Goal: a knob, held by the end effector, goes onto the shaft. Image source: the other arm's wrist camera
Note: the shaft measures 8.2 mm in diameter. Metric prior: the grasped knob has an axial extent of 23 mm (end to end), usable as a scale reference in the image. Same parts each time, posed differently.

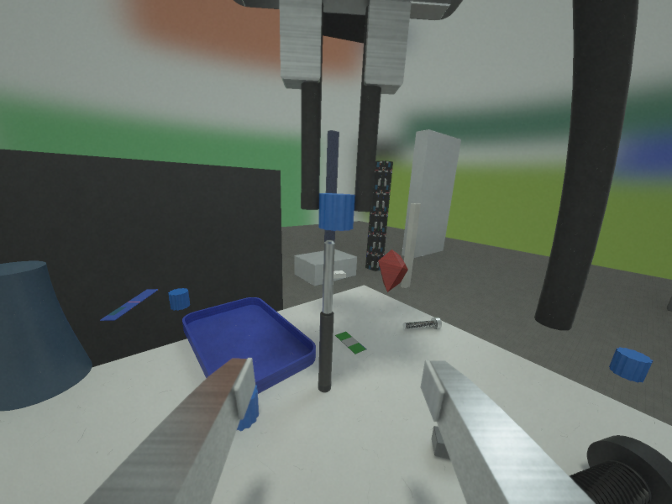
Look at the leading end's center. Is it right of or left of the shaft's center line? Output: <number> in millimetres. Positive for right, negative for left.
4.2
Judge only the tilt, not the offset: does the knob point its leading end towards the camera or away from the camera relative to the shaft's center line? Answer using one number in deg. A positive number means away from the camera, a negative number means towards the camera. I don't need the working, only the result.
0
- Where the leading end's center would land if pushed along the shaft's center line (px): (335, 244)

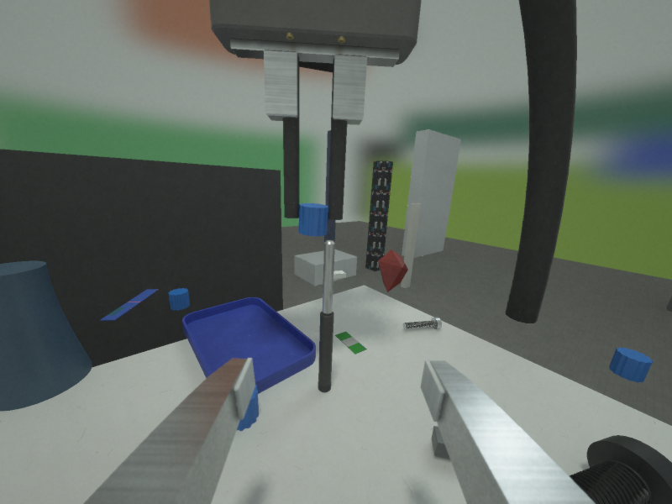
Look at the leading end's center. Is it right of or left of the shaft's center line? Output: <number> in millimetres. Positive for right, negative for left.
-13.8
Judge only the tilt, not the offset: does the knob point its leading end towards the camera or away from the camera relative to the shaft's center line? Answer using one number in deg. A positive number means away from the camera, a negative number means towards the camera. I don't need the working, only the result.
4
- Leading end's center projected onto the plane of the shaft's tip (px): (312, 233)
